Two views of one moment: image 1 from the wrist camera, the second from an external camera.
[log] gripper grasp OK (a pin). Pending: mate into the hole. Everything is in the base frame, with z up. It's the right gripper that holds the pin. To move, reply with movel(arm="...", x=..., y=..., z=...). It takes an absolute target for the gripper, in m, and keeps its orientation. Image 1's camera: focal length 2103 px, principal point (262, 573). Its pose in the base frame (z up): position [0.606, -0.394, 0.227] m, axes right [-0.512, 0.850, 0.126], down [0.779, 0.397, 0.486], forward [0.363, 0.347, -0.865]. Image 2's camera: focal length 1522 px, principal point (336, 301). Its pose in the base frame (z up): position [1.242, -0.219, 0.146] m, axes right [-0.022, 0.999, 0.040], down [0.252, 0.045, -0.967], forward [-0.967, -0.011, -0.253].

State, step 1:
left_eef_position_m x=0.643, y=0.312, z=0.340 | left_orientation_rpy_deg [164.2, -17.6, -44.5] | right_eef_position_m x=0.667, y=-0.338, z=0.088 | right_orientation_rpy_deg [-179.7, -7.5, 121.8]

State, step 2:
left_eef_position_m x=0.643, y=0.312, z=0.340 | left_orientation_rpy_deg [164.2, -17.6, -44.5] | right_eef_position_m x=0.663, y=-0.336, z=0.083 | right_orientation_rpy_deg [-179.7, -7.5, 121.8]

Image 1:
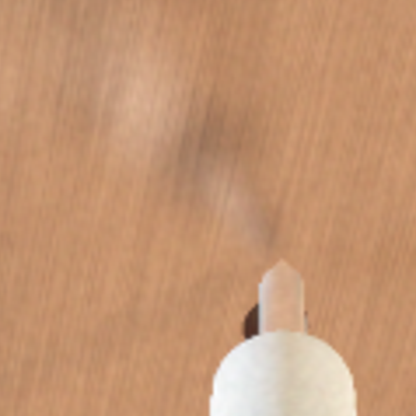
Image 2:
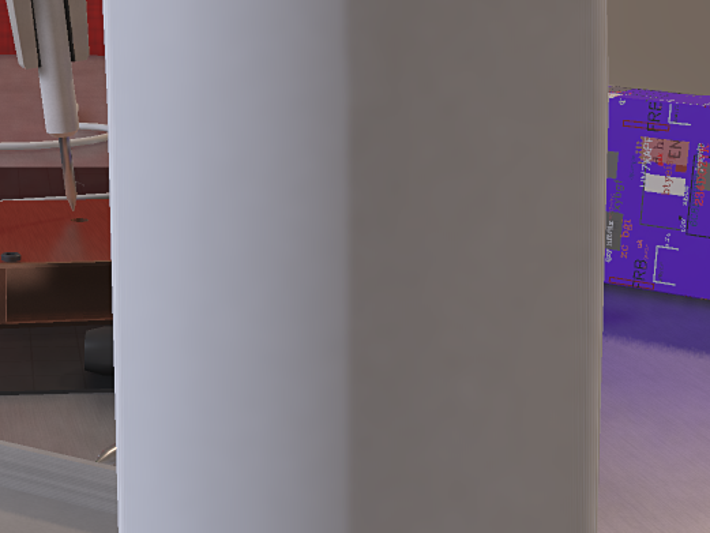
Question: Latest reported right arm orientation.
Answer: [-179.7, -7.5, 121.8]
